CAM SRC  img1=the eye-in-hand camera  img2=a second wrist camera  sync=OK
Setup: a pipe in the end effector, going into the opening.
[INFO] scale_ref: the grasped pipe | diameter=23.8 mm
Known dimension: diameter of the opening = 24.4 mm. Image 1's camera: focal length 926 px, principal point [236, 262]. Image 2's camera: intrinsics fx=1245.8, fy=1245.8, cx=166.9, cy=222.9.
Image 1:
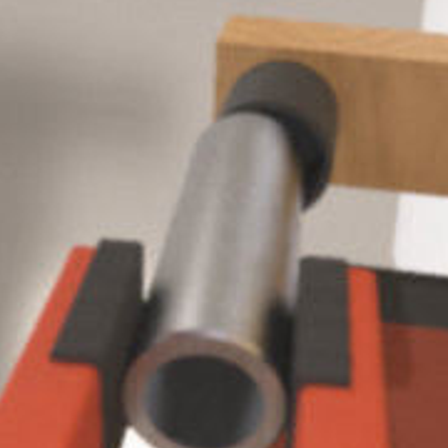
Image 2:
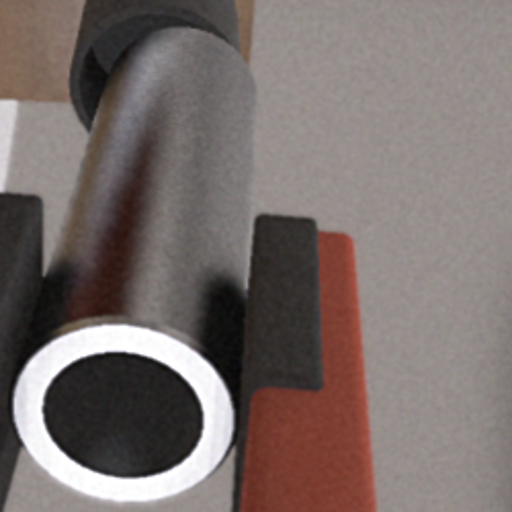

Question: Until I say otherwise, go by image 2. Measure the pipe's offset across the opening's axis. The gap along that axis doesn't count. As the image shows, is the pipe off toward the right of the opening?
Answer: Yes
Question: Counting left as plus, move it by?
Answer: 4 mm
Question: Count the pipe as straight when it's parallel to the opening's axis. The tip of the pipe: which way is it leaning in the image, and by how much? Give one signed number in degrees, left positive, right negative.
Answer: -4°
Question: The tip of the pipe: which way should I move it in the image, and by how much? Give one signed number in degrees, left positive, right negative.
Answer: 4°
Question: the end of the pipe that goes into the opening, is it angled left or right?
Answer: right
